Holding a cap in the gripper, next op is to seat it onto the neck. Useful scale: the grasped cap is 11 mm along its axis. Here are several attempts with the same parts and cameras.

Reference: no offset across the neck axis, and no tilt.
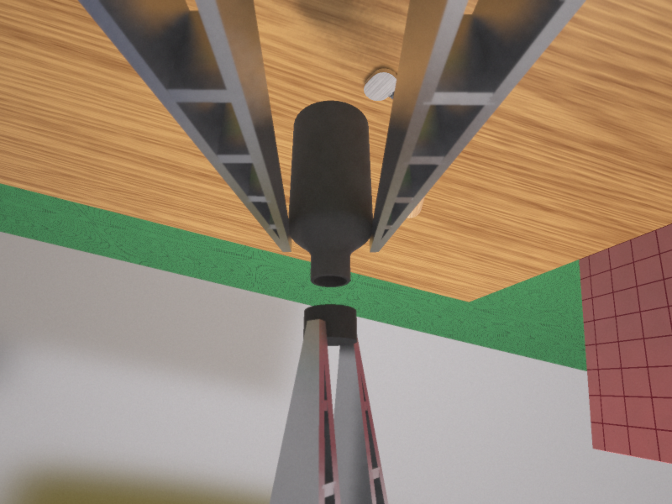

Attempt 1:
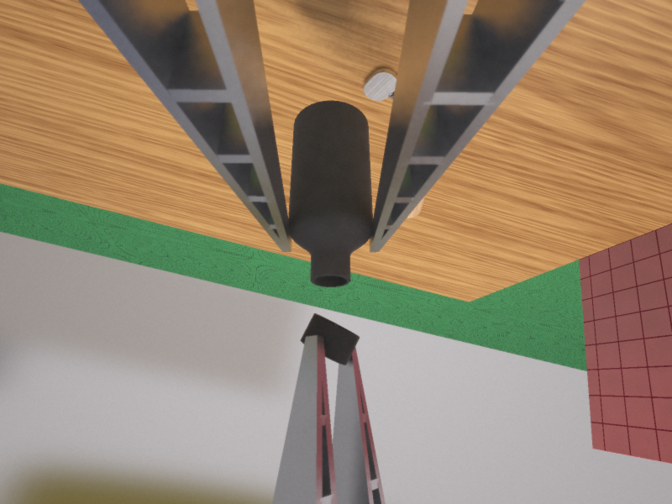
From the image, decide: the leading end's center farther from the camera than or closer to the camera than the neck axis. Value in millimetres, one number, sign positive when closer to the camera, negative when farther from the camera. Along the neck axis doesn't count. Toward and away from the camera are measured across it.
-5

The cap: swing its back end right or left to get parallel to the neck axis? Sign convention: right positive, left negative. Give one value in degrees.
27

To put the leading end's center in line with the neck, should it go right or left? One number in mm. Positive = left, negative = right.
3
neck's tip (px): x=330, y=281

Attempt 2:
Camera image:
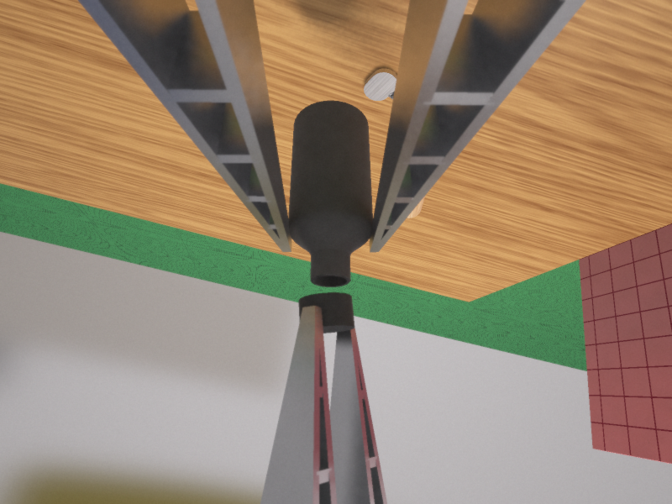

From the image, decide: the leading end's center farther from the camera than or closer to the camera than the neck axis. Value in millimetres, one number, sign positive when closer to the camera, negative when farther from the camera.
4

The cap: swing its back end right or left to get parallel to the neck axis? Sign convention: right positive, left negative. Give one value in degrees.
-5

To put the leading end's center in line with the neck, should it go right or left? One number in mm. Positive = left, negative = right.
-2
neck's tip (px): x=330, y=281

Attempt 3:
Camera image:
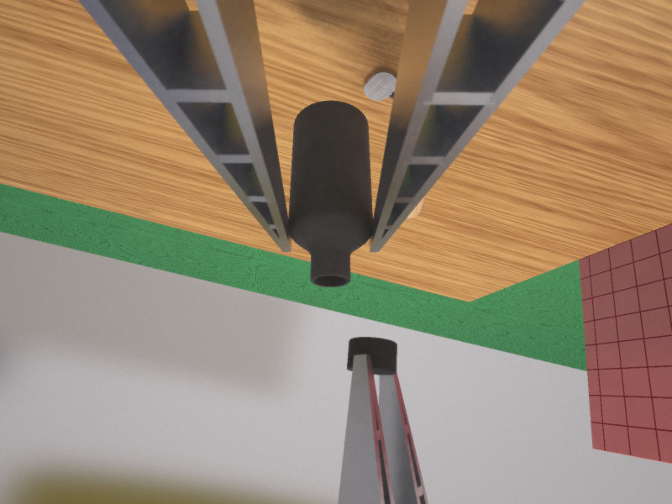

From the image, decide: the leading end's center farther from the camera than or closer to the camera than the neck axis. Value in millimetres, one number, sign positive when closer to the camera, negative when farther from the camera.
-18

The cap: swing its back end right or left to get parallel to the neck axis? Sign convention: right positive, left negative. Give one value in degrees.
6

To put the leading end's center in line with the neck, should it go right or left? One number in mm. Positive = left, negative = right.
16
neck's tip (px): x=330, y=281

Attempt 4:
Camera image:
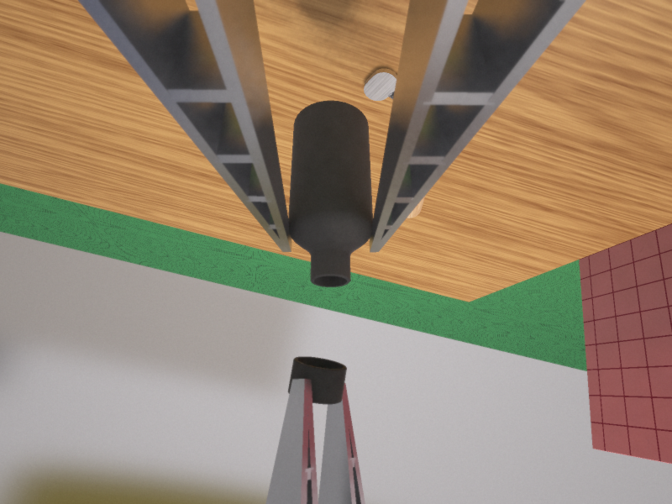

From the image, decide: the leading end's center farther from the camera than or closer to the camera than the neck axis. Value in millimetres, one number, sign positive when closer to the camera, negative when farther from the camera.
-4

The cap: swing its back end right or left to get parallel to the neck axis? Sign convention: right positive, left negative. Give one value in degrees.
9

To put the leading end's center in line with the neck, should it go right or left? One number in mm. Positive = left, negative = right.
-3
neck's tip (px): x=330, y=281

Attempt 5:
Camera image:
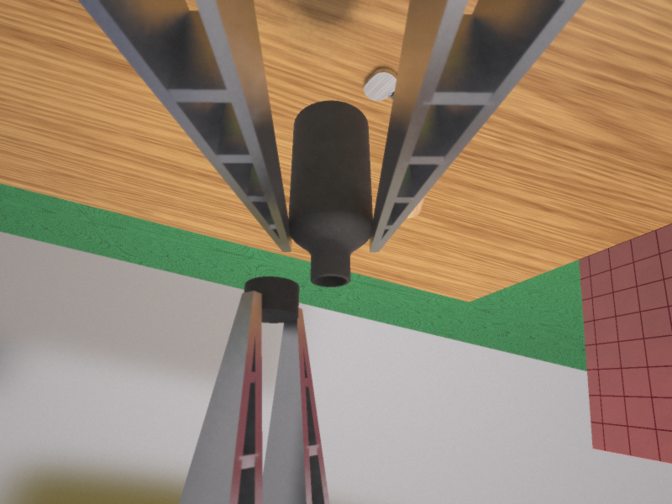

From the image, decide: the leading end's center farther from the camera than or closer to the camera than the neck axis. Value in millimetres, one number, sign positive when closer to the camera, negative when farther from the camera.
5

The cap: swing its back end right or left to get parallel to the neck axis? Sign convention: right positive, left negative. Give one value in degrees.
0

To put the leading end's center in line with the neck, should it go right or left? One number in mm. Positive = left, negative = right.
-21
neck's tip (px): x=330, y=281

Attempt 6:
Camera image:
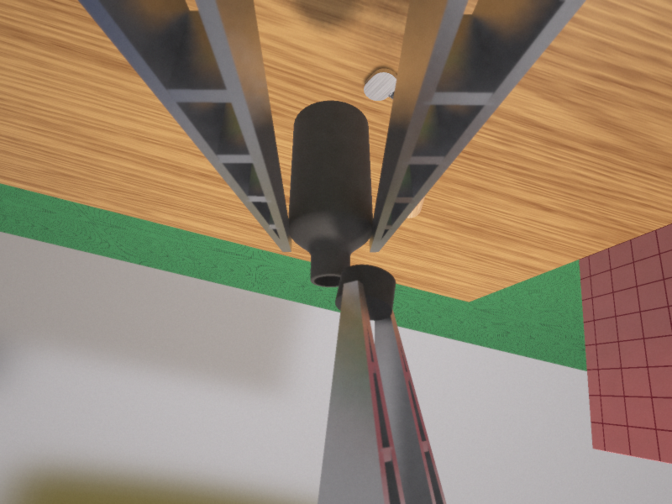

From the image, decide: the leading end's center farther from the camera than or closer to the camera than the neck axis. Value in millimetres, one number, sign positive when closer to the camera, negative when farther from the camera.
10

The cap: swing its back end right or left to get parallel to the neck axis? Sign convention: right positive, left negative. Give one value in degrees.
11

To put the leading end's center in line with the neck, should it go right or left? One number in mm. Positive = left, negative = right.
14
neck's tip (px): x=330, y=281

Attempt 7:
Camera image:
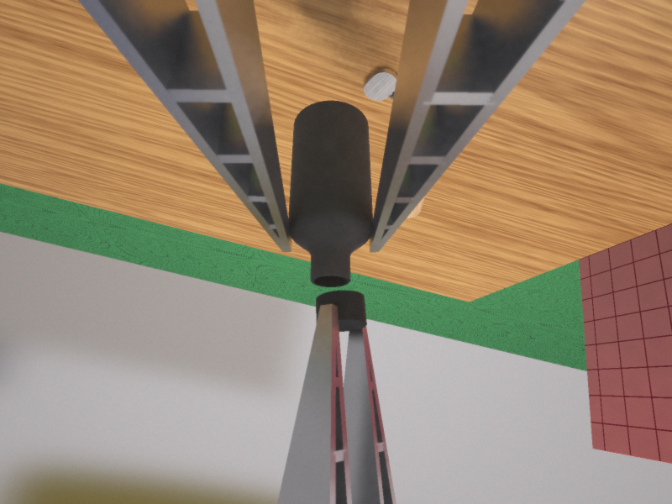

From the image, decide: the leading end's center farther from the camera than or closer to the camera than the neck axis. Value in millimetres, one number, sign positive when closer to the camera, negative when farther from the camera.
-8

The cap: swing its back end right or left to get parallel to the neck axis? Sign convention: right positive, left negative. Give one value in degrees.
-3

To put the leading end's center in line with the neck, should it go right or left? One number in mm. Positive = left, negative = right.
4
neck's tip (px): x=330, y=281
